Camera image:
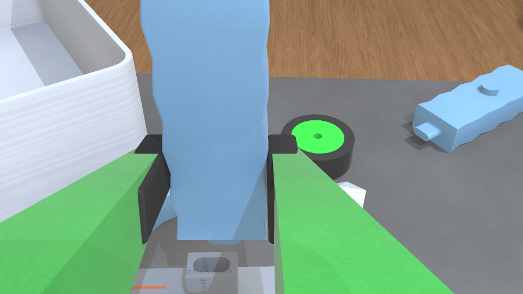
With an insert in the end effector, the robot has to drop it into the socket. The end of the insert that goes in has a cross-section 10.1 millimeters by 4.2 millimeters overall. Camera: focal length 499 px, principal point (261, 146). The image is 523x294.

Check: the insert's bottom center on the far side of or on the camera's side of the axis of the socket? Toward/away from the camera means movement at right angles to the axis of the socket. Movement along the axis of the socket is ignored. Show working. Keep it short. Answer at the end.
Bottom at (224, 239), socket at (211, 264)
Gap along the axis ≈ 8.9 mm
Pushed straight in, it lands at (226, 257)
Its miss has a component of 5.4 px away from the camera
Scale that way ≈ 2.61 px/mm
Offset = 5.4 / 2.61 = 2.1 mm
Answer: Far side
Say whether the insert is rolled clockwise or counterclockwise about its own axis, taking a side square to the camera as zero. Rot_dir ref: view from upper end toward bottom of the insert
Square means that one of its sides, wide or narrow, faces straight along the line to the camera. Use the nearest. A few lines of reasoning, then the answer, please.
Across its bottom, its midline runs from (209, 239) to (240, 239)
Square to the camera, that would run from (209, 240) to (240, 237)
So it's rolled about 6° clockwise
Answer: Clockwise
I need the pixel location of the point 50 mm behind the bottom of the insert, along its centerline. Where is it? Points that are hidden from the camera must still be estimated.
(215, 104)
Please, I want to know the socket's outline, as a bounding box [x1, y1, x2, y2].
[193, 257, 230, 272]
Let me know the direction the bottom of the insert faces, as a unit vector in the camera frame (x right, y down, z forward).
[0.00, 0.76, 0.65]
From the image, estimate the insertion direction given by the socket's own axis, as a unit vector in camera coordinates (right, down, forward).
[0.00, 0.76, 0.65]
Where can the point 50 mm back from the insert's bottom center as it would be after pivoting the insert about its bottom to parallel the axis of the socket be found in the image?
(215, 104)
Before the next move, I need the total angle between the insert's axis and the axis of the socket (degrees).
0 degrees
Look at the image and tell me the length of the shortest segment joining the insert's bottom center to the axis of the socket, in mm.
5.1 mm
